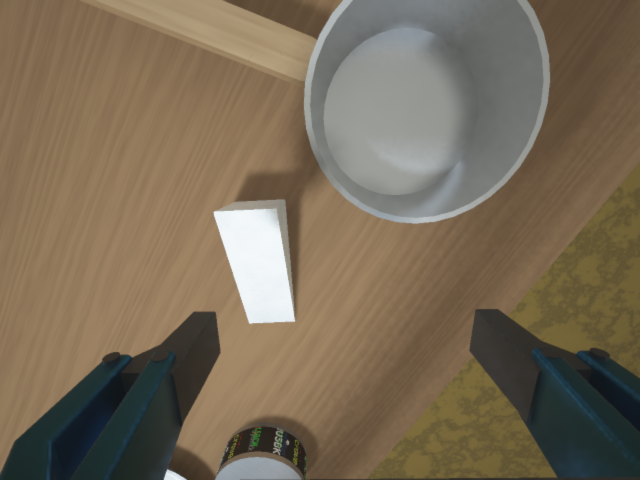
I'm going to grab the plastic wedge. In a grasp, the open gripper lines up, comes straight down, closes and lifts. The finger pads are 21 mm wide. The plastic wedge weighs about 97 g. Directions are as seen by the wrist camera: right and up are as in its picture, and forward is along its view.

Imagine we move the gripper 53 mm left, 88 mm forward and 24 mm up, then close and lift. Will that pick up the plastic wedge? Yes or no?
Yes

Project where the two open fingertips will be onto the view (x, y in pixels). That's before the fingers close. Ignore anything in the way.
(189, 261) and (336, 260)

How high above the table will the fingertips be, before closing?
27 mm

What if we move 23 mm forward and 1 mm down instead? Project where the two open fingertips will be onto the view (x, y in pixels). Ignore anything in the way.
(234, 319) and (448, 317)

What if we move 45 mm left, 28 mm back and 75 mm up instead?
(52, 134) and (381, 130)
